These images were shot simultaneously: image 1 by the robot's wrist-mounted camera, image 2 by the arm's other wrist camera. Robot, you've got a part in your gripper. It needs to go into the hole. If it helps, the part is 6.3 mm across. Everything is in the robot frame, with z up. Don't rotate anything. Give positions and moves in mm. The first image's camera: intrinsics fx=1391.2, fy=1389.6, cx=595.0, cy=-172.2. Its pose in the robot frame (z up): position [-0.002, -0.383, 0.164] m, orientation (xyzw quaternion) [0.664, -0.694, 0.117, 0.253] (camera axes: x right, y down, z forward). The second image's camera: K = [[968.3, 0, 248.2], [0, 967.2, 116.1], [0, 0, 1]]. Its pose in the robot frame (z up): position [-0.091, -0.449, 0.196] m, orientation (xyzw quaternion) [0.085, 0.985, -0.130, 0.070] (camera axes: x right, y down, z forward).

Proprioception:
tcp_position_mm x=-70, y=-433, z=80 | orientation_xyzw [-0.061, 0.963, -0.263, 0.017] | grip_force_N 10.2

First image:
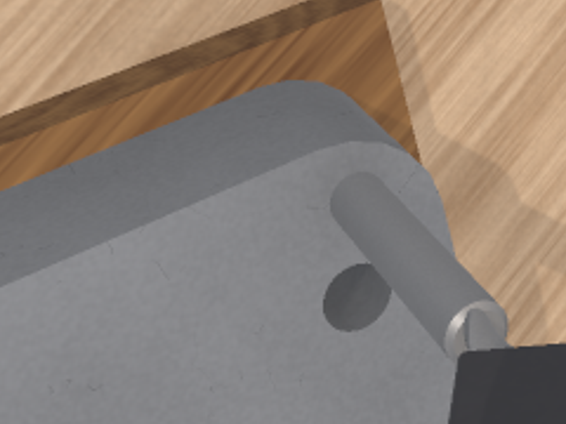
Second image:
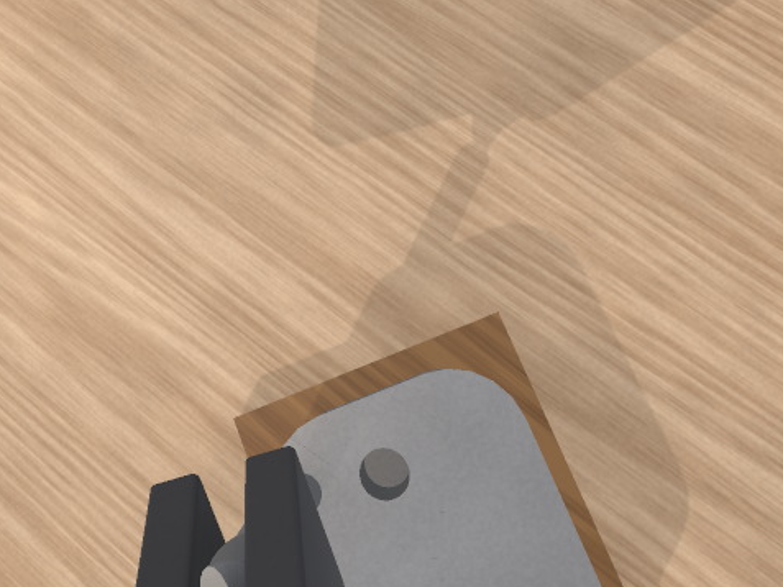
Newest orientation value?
[-0.061, 0.963, -0.263, 0.017]

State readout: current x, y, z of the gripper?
x=-70, y=-433, z=80

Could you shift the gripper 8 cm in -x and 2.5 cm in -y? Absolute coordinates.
x=-150, y=-458, z=80
